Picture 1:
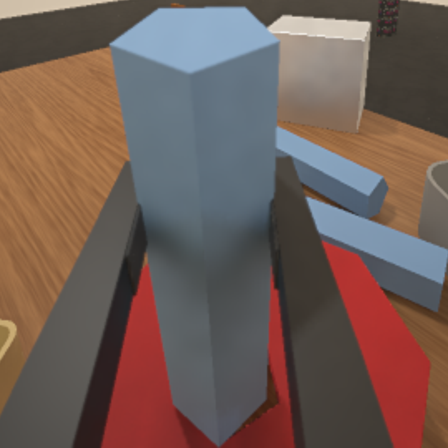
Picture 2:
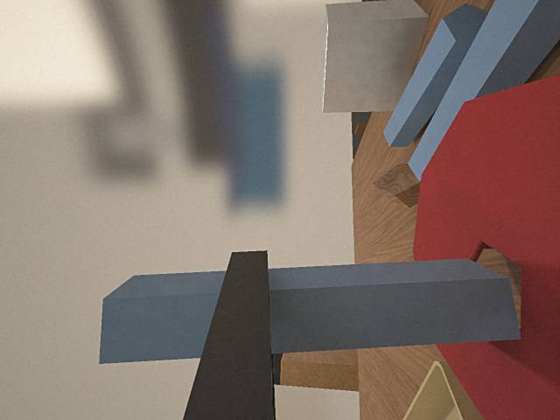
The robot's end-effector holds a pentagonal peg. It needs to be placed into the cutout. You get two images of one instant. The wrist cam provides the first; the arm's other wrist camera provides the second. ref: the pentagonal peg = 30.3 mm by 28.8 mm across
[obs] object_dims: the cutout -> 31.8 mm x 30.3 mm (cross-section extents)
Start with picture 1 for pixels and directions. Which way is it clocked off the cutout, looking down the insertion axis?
Counterclockwise
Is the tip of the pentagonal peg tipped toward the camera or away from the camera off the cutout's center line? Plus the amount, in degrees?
8° away
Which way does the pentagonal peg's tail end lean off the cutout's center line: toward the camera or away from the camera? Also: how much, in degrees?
8° toward
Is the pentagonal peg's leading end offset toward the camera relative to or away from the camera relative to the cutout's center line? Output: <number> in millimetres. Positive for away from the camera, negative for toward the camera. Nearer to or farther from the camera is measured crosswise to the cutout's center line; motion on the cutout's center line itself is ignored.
-2.6
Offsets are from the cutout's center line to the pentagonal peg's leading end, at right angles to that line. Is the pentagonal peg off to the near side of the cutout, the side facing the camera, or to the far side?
near
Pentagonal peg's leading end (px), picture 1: (220, 383)
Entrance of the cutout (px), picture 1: (233, 378)
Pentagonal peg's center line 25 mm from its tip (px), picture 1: (217, 341)
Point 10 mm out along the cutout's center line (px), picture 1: (232, 358)
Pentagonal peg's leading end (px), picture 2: (483, 300)
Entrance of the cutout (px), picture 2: (489, 286)
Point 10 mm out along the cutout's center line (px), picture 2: (460, 285)
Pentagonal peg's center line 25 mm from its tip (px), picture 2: (416, 304)
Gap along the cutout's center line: 2.4 mm
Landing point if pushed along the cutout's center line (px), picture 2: (490, 301)
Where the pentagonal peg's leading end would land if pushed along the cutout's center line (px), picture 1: (220, 388)
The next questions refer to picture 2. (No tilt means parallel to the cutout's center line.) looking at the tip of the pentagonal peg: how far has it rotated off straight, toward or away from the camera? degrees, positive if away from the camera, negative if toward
+6°
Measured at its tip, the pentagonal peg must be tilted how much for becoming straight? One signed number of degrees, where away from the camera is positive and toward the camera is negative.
-6°
